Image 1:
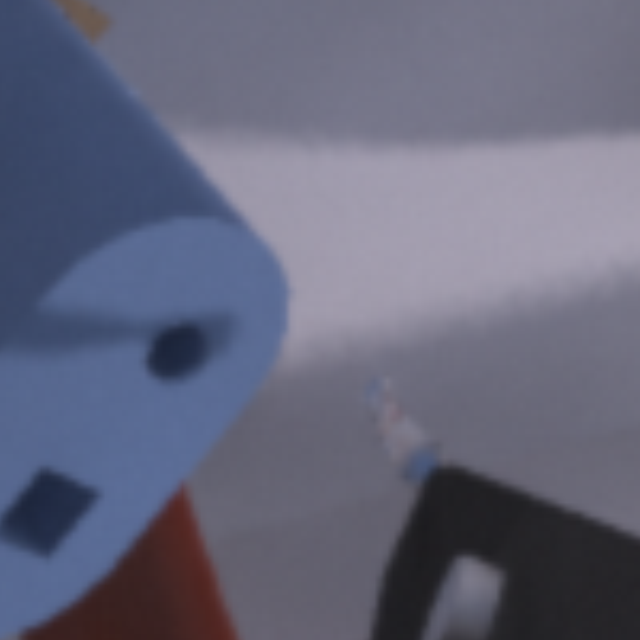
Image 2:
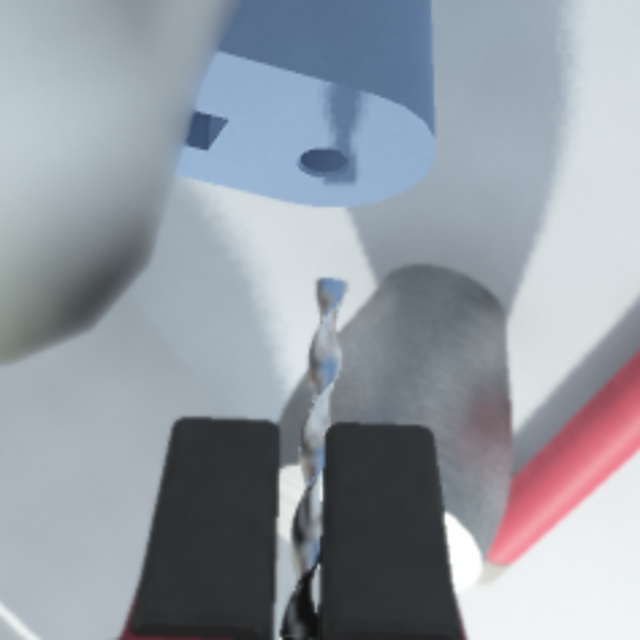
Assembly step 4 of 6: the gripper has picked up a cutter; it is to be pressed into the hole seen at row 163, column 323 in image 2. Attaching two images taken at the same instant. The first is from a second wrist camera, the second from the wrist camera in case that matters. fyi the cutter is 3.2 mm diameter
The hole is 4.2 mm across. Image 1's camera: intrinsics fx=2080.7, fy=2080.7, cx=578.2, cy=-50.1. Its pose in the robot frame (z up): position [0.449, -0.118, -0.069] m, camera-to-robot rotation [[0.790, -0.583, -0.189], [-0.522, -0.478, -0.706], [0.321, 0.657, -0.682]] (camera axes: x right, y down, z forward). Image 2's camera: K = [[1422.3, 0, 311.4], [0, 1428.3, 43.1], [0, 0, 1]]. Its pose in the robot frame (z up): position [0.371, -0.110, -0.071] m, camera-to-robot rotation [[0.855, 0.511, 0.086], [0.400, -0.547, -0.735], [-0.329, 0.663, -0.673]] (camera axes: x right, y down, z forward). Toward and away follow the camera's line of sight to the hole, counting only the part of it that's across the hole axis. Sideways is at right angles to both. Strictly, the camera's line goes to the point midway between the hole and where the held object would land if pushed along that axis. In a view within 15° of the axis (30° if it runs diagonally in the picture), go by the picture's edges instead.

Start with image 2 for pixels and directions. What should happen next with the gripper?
Tilt the cutter's back end 4 deg right and 3 deg farther from the camera, pivoting on its leading end. Shift the cutter 1.0 mm left and 11.6 mm closer to the camera. Then slide it straight in.
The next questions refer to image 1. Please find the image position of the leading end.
(374, 391)
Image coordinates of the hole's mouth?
(177, 354)
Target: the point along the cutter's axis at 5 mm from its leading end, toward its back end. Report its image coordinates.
(408, 441)
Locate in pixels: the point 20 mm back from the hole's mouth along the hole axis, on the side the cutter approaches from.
(328, 552)
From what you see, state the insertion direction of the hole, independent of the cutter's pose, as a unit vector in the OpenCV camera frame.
[-0.57, -0.43, 0.71]
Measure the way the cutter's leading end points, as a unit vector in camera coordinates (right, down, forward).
[-0.50, -0.48, 0.72]
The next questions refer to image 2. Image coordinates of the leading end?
(332, 282)
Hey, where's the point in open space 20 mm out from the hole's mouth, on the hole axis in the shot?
(319, 370)
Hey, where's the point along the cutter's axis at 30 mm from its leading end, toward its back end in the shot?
(302, 605)
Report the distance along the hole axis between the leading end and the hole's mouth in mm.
5.8 mm
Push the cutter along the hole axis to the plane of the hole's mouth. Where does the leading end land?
(333, 228)
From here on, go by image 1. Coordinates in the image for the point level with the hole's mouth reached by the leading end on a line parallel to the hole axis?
(331, 342)
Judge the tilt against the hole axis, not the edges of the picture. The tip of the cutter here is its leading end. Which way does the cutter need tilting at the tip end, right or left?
Left
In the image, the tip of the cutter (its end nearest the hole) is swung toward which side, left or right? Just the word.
right
